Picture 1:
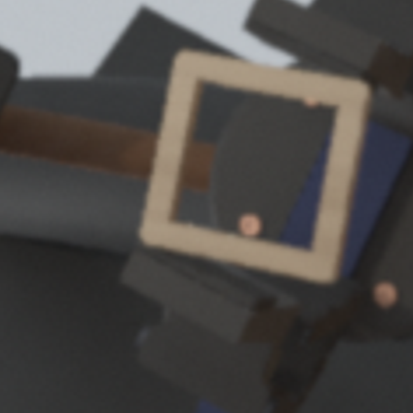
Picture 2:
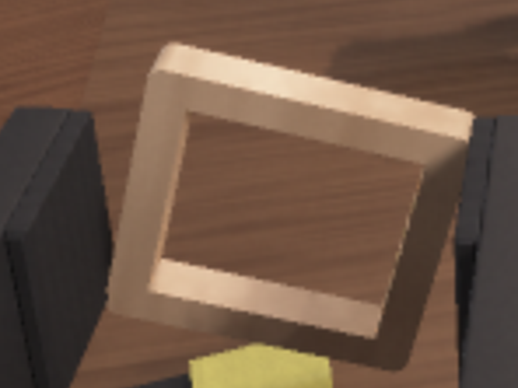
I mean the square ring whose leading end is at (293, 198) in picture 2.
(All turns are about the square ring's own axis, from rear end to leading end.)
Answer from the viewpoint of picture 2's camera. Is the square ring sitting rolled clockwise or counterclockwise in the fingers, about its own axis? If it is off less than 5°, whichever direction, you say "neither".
Clockwise
